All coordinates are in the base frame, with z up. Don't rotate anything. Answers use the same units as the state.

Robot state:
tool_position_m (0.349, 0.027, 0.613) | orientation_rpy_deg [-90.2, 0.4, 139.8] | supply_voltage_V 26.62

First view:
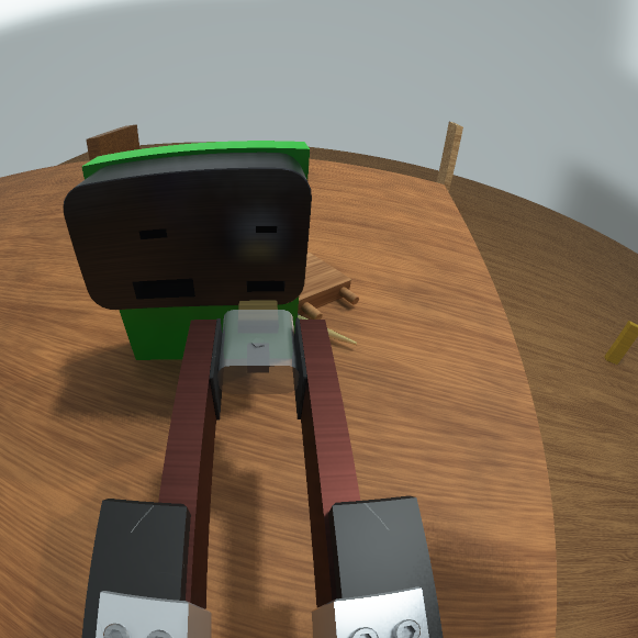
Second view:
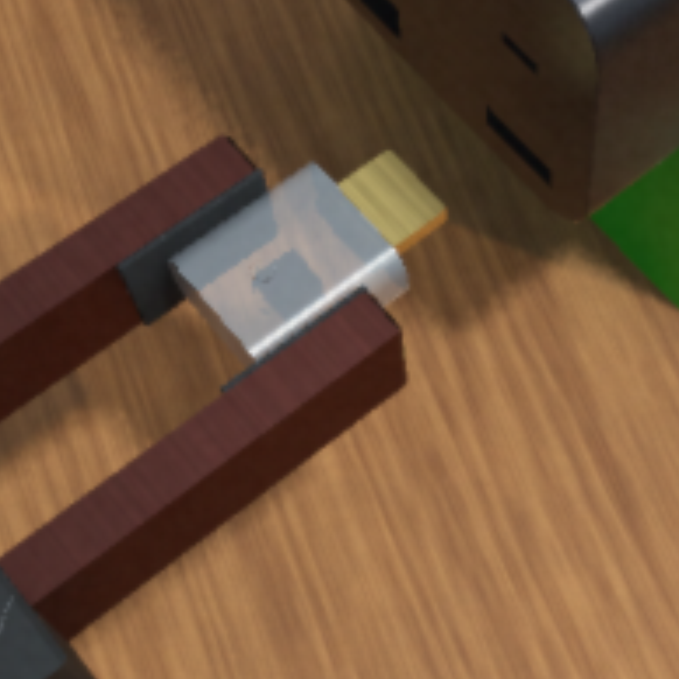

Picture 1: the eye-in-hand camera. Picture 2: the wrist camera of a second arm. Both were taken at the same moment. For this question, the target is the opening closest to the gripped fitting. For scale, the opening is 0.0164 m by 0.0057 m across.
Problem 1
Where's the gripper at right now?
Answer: (0.349, 0.027, 0.613)
